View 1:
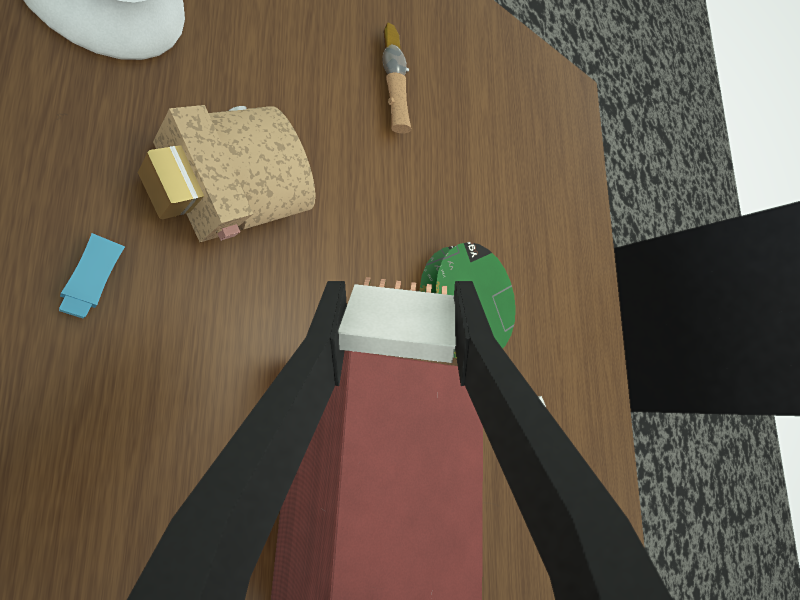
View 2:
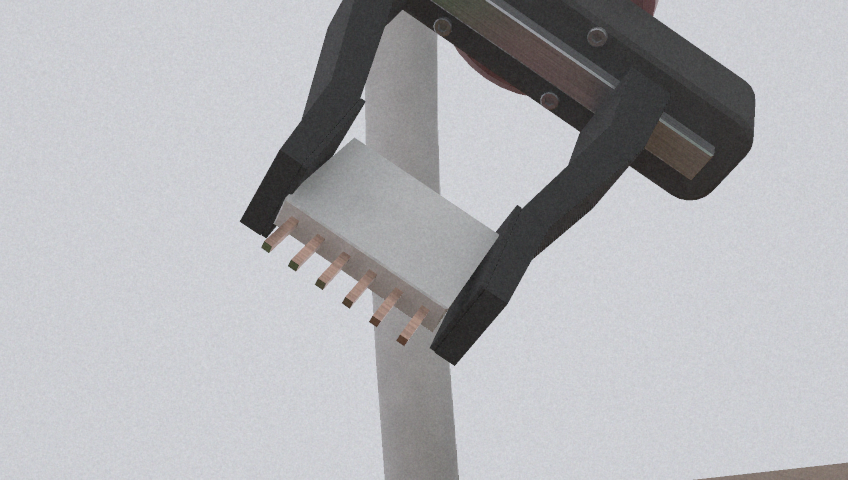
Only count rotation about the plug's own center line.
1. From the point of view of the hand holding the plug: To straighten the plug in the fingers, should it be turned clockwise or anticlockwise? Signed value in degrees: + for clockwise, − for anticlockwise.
-4
